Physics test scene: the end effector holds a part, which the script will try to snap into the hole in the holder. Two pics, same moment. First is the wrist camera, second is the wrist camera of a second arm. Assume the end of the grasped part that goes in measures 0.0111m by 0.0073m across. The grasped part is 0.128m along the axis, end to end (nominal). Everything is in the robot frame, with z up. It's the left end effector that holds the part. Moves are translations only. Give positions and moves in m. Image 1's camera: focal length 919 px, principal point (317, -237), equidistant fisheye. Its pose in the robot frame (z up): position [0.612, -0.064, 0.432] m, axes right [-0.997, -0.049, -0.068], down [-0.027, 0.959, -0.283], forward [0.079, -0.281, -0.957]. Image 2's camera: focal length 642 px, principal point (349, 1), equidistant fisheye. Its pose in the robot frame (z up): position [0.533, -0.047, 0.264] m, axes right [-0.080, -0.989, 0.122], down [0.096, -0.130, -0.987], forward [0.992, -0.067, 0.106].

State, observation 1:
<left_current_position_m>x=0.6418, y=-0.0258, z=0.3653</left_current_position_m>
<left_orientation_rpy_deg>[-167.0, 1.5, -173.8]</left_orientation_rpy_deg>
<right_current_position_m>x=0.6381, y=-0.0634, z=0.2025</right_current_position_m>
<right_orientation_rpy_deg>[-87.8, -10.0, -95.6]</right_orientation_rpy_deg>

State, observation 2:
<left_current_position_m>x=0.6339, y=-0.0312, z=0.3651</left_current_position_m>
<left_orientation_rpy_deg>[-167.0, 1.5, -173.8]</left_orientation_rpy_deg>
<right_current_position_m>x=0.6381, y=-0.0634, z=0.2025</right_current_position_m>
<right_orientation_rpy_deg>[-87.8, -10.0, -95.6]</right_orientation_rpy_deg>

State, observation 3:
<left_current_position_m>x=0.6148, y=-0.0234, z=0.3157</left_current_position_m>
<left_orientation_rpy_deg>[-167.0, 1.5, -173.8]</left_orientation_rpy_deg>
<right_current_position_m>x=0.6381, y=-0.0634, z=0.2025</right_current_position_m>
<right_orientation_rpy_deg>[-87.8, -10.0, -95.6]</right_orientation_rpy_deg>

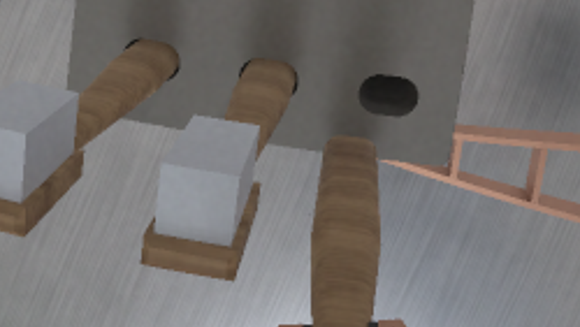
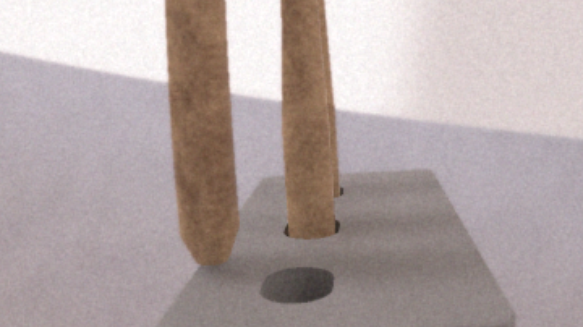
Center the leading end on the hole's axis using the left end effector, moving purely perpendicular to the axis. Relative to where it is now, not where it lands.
x=-0.0074, y=-0.0112, z=0.0018
